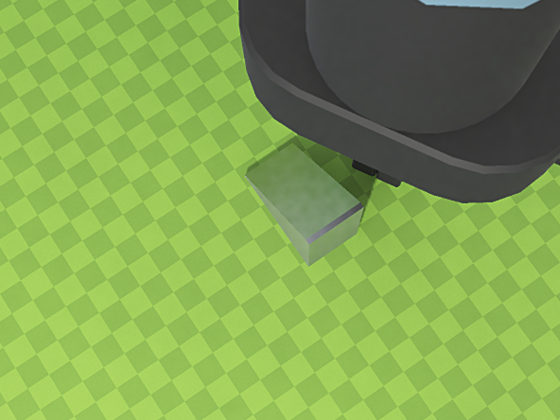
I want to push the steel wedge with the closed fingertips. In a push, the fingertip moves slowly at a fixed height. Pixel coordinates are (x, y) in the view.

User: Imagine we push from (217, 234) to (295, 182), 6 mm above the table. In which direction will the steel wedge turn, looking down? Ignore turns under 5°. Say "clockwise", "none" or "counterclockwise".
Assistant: clockwise
